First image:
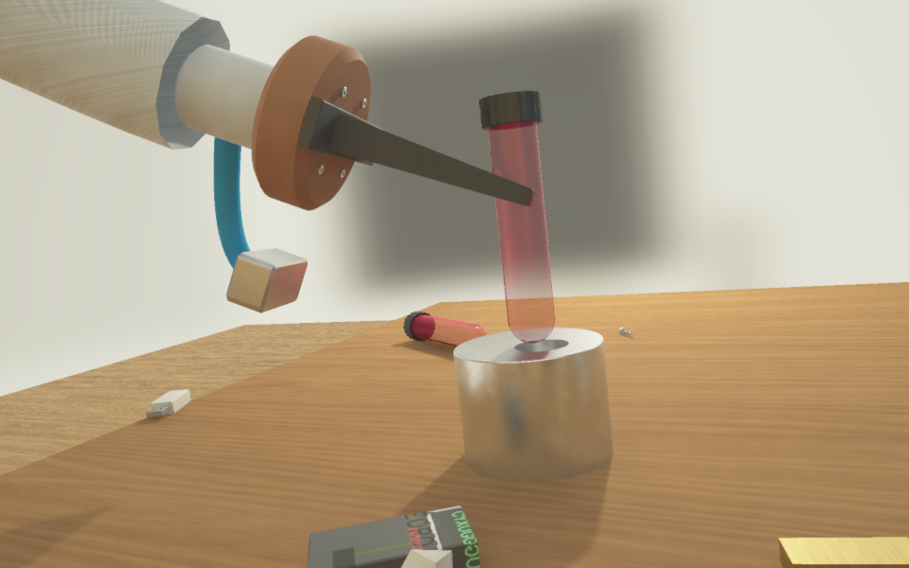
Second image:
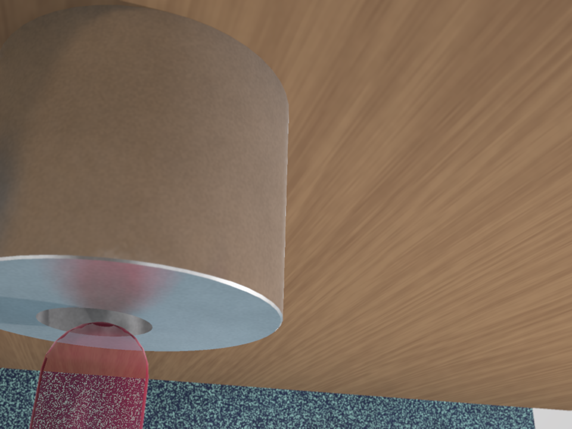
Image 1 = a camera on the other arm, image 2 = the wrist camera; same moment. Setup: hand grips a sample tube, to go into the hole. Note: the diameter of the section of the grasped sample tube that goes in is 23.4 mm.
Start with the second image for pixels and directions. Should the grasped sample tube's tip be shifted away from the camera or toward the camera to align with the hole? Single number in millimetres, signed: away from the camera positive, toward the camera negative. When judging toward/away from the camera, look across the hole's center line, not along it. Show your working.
The second image: tip at x=103, y=324, hole at x=95, y=323
The first image: tip at x=533, y=342, hole at x=541, y=345
Let g be the gap along the axis, d the offset away from the second image's camera, and s the offset to the right in the second image
s ≈ 1.8 mm
In the second image it looks 0.1 mm out along the axis: 0.97 g + 0.23 d = 0.1
In the first image it looks -3.7 mm across the axis (right is positive): 0.94 d + 0.34 s = -3.7
Solving: g = 1.2 mm, d = -4.6 mm
Answer: 4.6

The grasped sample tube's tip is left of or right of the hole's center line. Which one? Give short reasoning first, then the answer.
Tip at x=103, y=324, hole at x=95, y=323
Gap along the axis ≈ 1.2 mm
Pushed straight in, it lands at x=104, y=319
Its miss has a component of 8.0 px right
Scale that way ≈ 4.39 px/mm
Offset = 8.0 / 4.39 = 1.8 mm
Answer: right

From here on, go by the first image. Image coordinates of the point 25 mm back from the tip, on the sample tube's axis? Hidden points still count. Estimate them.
x=528, y=292

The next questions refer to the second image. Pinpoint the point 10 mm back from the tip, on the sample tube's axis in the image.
x=96, y=367

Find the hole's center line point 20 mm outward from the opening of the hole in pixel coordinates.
x=81, y=410

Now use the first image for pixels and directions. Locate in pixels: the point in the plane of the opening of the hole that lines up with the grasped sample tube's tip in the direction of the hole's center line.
x=533, y=344

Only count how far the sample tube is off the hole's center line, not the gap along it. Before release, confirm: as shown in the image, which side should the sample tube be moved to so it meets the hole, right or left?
Right
